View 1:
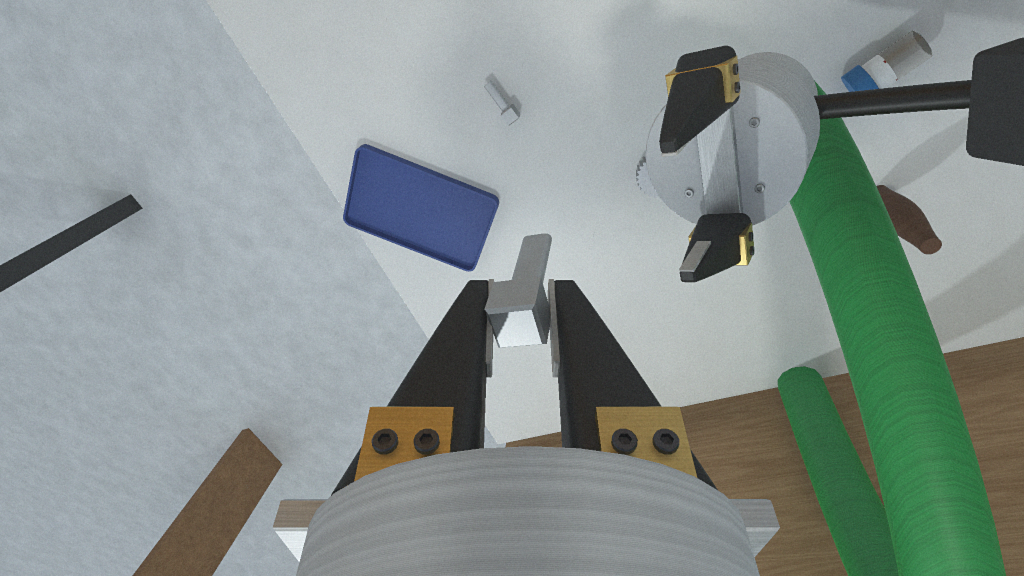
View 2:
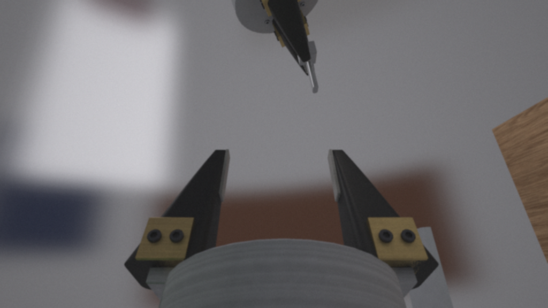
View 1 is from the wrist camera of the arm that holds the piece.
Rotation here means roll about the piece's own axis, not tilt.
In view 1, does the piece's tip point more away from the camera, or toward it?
away
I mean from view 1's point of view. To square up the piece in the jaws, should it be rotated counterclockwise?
no
